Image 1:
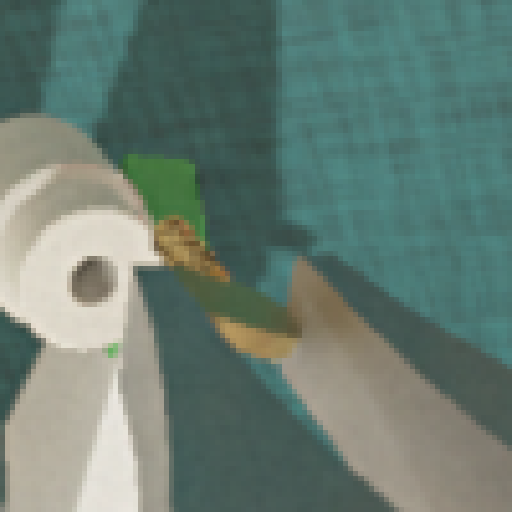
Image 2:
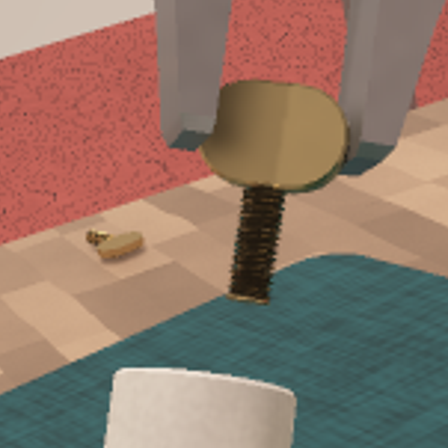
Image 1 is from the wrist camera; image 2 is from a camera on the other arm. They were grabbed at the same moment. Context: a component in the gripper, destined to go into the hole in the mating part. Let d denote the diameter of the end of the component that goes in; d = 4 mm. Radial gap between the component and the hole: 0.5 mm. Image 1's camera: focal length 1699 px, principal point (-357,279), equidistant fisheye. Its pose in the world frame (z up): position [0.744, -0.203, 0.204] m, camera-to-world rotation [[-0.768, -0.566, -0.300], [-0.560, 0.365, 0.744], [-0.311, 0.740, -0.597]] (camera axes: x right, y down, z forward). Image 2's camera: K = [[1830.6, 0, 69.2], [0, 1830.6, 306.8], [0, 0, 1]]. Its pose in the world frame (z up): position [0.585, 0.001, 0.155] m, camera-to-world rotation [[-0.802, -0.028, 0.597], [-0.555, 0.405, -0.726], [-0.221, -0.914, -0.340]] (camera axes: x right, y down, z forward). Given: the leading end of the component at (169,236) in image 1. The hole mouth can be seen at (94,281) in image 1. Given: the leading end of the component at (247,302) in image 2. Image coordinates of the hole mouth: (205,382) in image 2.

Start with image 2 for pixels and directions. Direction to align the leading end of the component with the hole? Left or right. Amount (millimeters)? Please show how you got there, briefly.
Tip at (247,302), hole at (205,382)
Gap along the axis ≈ 8.2 mm
Pushed straight in, it lands at (235,397)
Its miss has a component of 31.6 px right
Scale that way ≈ 12.16 px/mm
Offset = 31.6 / 12.16 = 2.6 mm
=> 2.6 mm left

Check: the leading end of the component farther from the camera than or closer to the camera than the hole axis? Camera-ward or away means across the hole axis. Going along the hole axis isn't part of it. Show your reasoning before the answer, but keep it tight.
Image 2: tip at (247,302), hole at (205,382)
Image 1: tip at (169,236), hole at (94,281)
Let g be the gap along the axis, d the offset away from image 2's camera, and s the offset to the right in image 2
s ≈ 2.6 mm
In image 2 it looks 7.3 mm out along the axis: 0.99 g - 0.11 d = 7.3
In image 1 it looks 7.8 mm across the axis (right is positive): 0.74 d + 0.67 s = 7.8
Solving: g = 8.3 mm, d = 8.2 mm
=> farther

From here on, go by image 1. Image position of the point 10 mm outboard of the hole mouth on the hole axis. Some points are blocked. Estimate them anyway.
(128,325)

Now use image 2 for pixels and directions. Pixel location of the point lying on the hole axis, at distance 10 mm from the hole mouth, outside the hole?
(221,260)

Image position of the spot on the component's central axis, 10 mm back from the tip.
(265,187)

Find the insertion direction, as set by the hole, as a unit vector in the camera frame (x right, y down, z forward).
[-0.14, 0.98, -0.14]

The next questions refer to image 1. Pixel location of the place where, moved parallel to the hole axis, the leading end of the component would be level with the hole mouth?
(139,203)

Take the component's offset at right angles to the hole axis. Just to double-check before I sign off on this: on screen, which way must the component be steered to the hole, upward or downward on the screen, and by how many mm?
Downward, 7.8 mm

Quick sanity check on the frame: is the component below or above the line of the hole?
Above
